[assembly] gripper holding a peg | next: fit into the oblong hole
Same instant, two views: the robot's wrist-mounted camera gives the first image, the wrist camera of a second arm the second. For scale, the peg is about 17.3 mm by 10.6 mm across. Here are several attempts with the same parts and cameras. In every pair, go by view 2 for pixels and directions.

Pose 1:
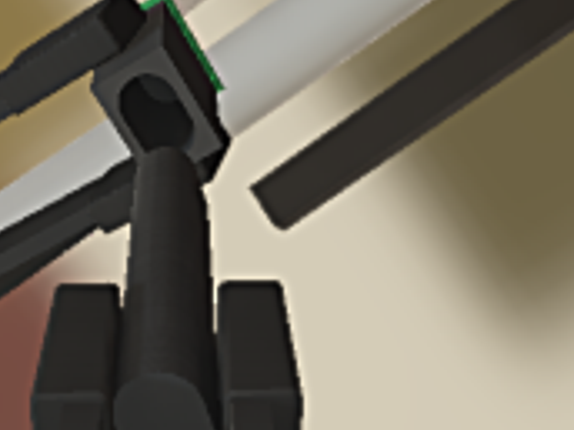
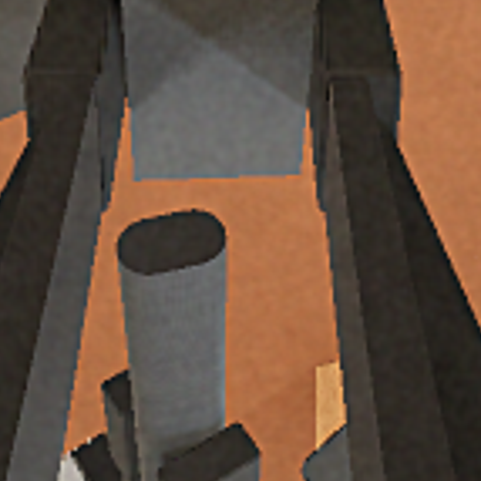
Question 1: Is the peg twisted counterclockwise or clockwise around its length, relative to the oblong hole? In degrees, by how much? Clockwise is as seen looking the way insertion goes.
12 degrees clockwise
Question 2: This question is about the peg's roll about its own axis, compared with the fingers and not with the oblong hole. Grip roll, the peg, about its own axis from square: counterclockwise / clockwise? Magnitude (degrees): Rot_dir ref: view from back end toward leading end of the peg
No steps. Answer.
18 degrees counterclockwise
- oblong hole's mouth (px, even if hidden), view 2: [214, 132]
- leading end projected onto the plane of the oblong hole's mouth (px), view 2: [168, 136]
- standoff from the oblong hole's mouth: 25.4 mm

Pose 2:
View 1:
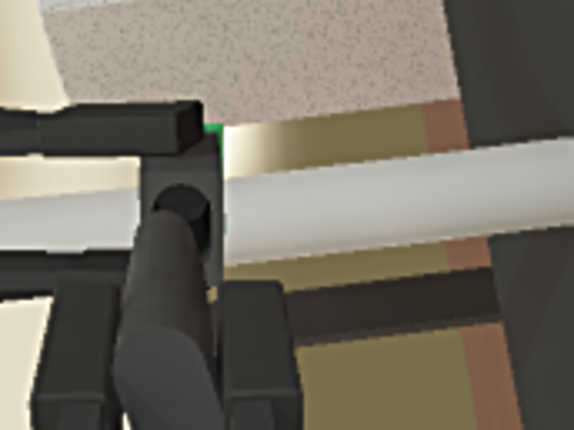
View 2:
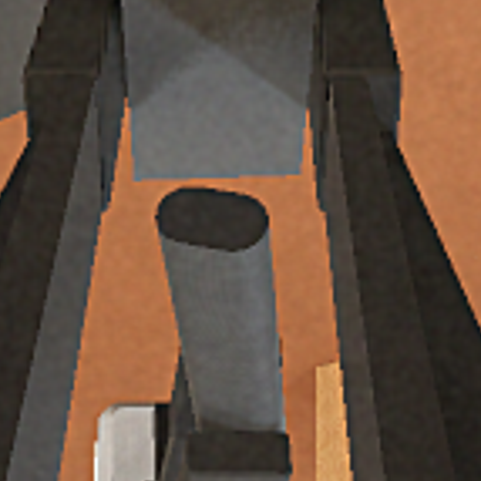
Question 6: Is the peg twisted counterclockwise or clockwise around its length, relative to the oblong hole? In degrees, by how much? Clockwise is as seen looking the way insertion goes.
18 degrees counterclockwise
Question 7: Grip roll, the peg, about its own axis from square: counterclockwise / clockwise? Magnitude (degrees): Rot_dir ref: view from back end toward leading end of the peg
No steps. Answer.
18 degrees counterclockwise
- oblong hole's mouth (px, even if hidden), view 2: [214, 132]
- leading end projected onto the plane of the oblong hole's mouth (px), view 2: [212, 144]
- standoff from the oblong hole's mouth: 17.3 mm

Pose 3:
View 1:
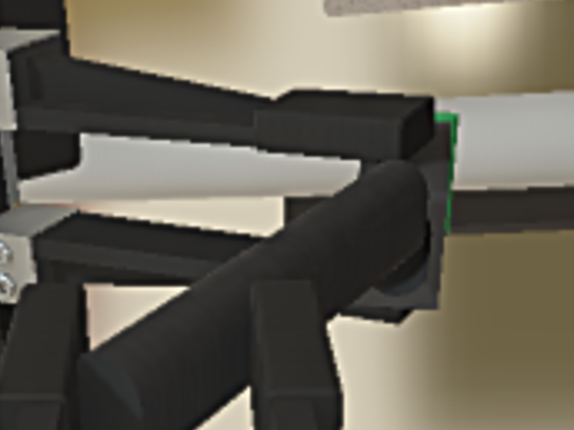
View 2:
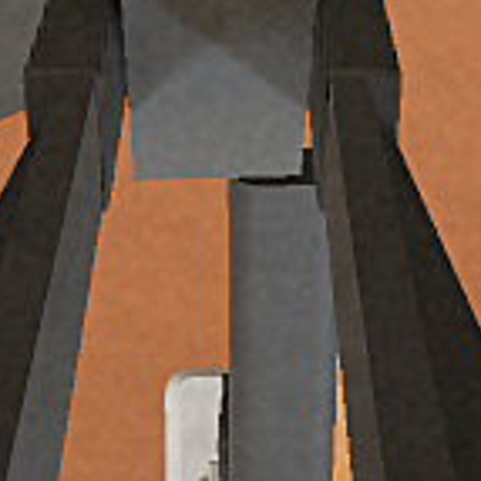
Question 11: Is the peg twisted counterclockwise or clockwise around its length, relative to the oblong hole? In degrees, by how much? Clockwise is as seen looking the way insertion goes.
0 degrees
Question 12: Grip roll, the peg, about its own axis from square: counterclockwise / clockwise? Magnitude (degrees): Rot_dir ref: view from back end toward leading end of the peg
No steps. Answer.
0 degrees
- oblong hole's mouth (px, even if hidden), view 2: [214, 132]
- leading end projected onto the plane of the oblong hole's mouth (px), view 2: [289, 132]
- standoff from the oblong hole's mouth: 7.9 mm
